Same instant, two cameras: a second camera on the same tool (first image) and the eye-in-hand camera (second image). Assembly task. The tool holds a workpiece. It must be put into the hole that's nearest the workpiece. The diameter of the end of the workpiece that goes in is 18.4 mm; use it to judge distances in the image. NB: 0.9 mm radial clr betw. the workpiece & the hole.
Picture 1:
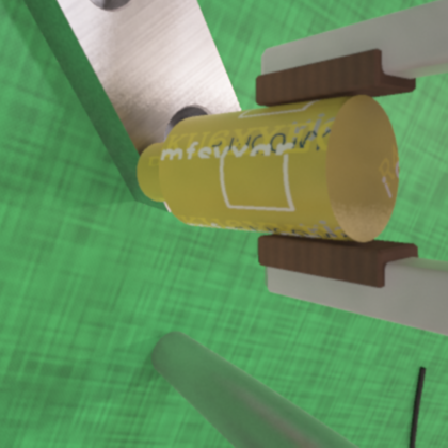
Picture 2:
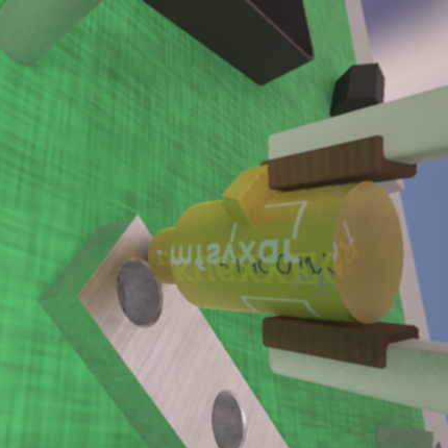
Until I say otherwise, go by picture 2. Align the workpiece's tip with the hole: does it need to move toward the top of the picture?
No
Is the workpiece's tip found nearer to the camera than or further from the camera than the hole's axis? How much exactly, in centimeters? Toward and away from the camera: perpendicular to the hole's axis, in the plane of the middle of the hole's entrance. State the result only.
1.4 cm further
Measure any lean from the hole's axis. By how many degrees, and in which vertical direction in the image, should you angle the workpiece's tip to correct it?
9° down
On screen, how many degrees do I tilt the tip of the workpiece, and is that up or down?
9°, down
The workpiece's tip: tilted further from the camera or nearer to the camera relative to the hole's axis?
Further
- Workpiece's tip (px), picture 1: (157, 172)
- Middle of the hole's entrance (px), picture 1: (191, 138)
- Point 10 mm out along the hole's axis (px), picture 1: (218, 140)
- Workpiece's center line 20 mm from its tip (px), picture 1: (220, 171)
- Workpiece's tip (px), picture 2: (167, 255)
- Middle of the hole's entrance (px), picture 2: (141, 292)
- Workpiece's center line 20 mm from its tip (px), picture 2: (229, 254)
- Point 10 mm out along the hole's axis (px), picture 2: (171, 288)
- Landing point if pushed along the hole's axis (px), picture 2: (161, 257)
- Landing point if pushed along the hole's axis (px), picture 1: (152, 171)
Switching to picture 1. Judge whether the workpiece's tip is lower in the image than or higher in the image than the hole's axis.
Lower
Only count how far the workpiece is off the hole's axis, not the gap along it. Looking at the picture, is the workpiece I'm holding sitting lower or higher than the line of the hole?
lower
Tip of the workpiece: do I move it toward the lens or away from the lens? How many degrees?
Away from the lens, 7°
